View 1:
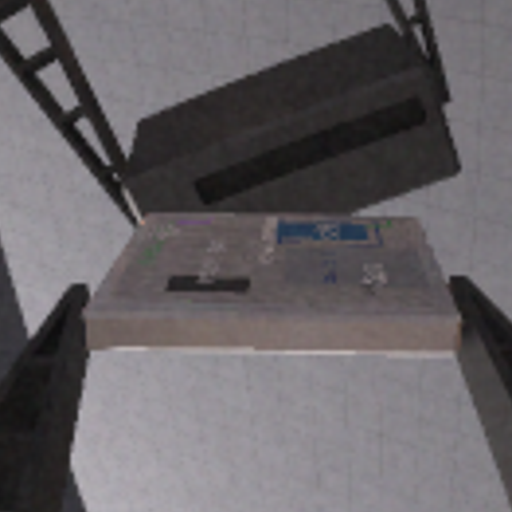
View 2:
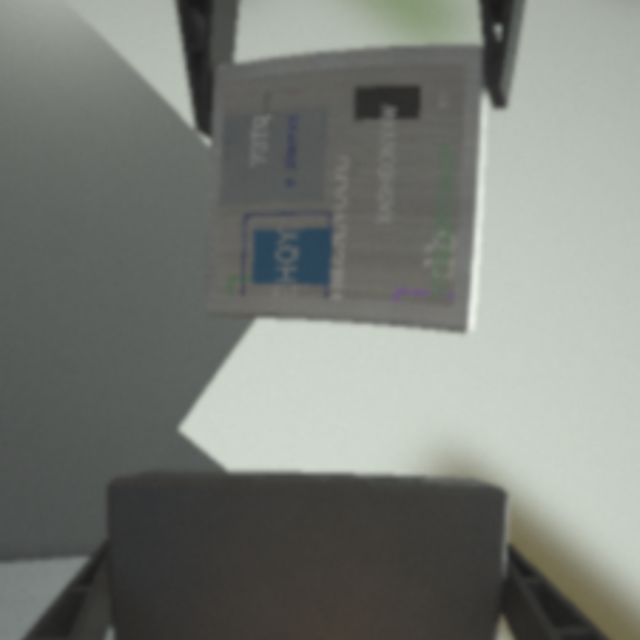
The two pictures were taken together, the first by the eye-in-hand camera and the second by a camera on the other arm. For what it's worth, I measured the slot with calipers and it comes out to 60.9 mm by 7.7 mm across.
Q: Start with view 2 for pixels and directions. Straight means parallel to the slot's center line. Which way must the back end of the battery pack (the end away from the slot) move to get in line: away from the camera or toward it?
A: Away from the camera
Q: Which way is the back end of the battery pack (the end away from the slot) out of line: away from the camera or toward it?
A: Toward it
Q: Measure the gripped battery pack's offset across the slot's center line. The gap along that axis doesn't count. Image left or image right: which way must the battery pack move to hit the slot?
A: Image left
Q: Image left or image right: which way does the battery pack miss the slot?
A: Image right
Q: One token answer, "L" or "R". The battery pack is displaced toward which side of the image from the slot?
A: R
